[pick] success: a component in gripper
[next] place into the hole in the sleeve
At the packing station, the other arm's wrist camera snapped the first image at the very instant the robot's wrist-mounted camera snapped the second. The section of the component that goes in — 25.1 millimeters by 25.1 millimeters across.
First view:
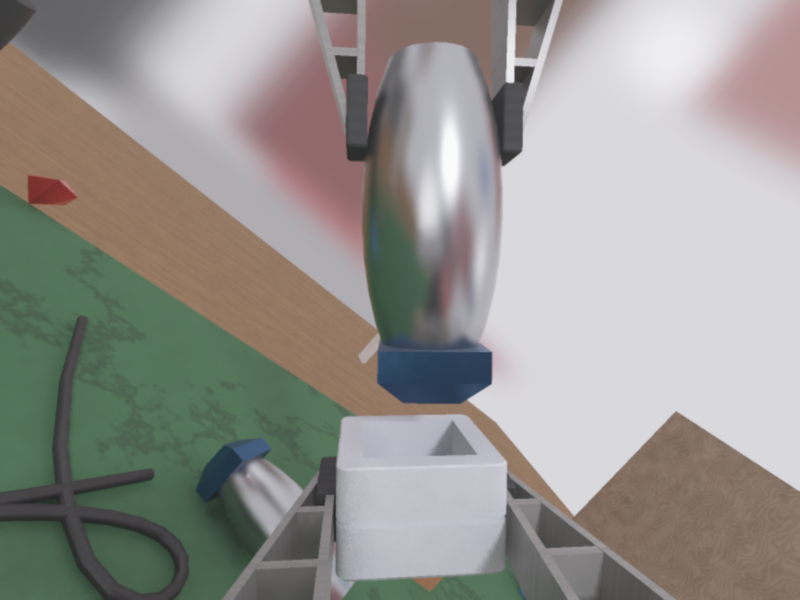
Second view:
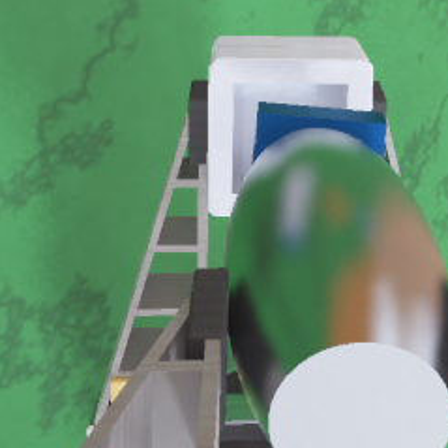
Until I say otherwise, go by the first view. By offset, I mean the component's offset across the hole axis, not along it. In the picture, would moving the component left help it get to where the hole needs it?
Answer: Yes
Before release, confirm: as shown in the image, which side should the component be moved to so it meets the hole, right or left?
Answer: Left
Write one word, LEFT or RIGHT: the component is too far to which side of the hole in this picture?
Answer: RIGHT
